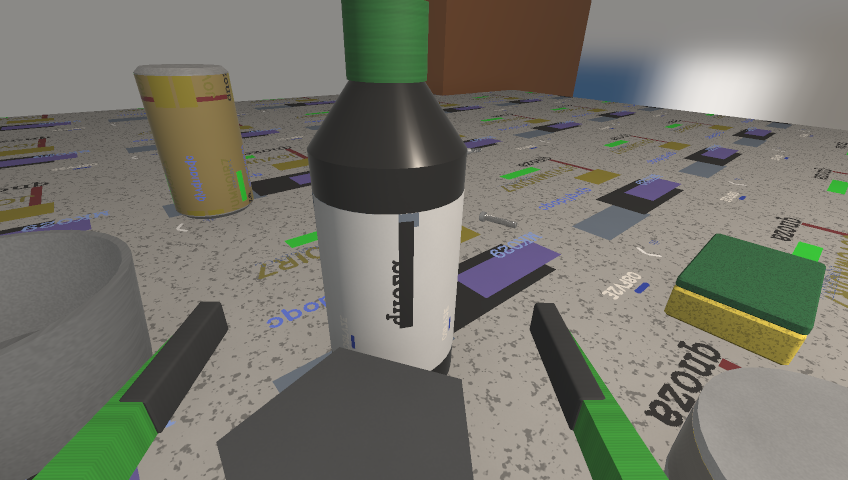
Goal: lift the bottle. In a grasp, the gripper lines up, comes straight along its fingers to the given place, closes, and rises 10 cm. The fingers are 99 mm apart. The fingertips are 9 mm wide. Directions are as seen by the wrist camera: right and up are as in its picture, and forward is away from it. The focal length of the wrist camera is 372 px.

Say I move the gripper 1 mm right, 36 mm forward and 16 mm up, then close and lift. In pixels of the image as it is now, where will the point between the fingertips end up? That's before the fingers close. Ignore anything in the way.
(393, 260)

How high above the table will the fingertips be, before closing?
61 mm

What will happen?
It's held firmly, and lifts cleanly.

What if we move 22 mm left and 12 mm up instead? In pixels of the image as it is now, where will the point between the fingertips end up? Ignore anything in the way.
(312, 279)

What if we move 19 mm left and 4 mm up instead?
(322, 303)

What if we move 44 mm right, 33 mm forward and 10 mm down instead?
(496, 323)

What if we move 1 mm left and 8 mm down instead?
(377, 339)

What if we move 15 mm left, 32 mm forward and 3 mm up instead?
(352, 292)

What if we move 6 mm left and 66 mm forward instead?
(383, 289)

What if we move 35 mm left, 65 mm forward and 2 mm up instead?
(325, 285)
